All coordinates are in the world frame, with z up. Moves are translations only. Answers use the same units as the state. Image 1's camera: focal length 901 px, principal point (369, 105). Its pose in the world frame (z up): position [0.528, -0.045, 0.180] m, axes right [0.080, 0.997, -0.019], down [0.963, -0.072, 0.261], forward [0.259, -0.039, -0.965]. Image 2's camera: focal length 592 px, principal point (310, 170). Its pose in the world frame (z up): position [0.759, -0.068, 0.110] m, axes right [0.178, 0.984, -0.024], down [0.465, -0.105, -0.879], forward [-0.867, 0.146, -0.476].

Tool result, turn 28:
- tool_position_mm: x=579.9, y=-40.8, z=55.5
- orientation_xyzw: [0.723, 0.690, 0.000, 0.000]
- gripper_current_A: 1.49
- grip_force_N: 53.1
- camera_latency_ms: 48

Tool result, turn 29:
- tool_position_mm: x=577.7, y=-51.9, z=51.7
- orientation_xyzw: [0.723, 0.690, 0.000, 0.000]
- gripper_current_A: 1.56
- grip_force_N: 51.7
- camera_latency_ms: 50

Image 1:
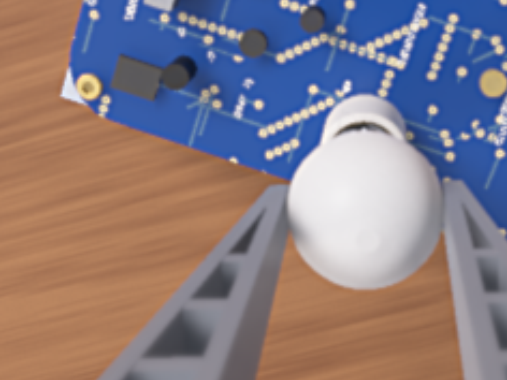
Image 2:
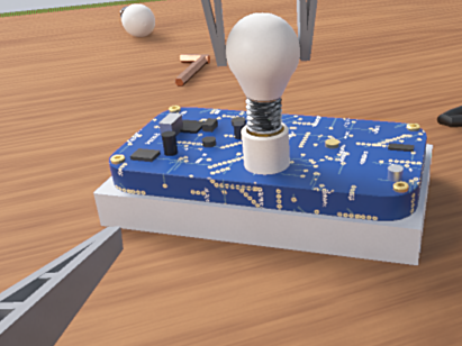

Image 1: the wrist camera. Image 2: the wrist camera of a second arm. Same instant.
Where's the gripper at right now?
x=577.7, y=-51.9, z=51.7
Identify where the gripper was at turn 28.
x=579.9, y=-40.8, z=55.5
